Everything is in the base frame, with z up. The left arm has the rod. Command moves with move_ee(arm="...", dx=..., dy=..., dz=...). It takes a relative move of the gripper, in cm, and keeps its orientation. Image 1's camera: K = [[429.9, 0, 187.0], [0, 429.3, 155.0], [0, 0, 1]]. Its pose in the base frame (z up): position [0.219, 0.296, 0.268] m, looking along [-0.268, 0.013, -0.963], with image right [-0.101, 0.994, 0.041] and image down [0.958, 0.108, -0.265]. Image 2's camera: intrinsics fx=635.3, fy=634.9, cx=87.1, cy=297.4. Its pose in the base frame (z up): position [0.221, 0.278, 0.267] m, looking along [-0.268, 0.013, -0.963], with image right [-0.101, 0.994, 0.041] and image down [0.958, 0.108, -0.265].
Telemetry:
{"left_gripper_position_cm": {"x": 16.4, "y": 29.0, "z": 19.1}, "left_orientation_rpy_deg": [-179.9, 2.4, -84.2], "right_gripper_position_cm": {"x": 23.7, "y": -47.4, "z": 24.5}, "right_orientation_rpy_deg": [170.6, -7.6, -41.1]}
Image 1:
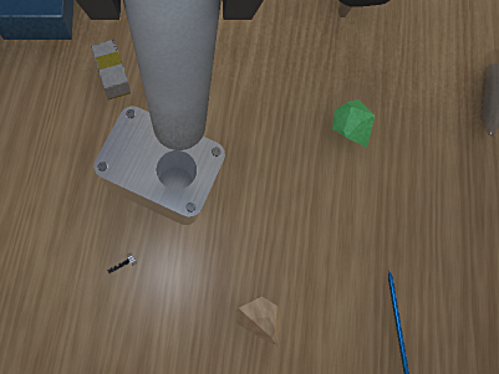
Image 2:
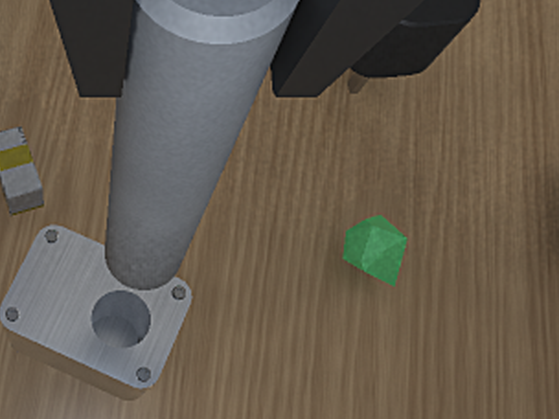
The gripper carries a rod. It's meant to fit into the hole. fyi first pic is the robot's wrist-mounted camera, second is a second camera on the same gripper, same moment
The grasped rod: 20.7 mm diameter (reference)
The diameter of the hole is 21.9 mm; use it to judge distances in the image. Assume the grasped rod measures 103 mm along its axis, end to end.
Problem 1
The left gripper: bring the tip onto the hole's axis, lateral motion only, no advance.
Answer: move_ee(arm="left", dx=0.2, dy=0.0, dz=0.0)

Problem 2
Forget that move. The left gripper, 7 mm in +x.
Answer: move_ee(arm="left", dx=0.7, dy=0.0, dz=0.0)
